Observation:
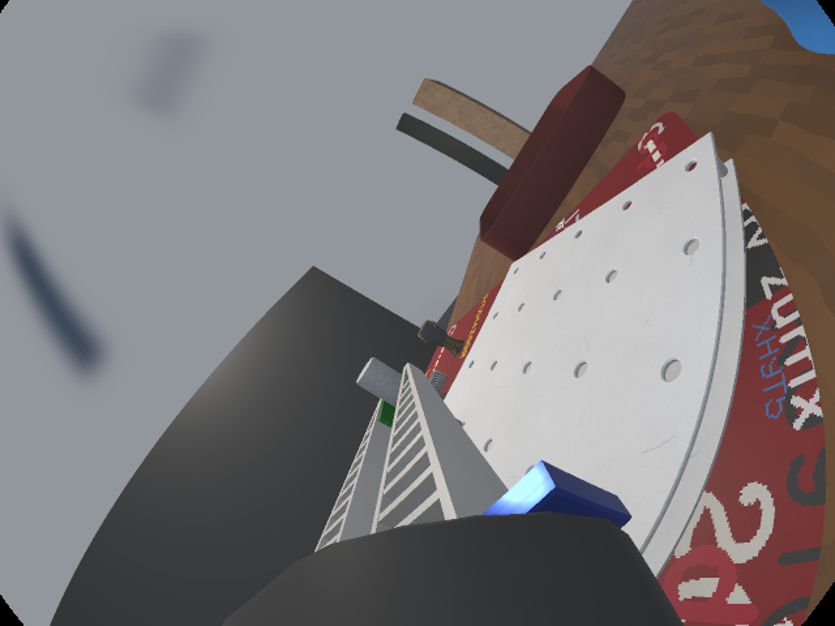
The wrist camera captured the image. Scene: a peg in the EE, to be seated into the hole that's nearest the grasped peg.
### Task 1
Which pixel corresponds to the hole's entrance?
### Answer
[461, 426]
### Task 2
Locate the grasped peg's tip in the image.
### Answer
[459, 425]
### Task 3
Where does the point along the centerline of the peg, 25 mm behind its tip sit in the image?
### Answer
[420, 404]
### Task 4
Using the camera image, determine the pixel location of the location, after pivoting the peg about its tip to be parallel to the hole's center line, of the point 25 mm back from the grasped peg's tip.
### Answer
[418, 405]
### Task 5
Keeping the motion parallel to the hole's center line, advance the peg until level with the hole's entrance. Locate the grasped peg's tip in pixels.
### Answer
[462, 427]
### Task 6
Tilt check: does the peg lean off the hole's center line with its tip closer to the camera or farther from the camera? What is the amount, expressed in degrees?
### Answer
5° farther
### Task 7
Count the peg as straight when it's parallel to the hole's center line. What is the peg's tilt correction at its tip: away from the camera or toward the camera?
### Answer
The tip needs 5° toward the camera.
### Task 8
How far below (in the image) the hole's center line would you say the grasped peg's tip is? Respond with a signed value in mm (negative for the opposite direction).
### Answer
0.1
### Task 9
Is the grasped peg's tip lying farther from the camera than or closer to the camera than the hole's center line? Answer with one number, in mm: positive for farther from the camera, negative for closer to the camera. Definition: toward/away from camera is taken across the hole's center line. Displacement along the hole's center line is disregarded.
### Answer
-0.8
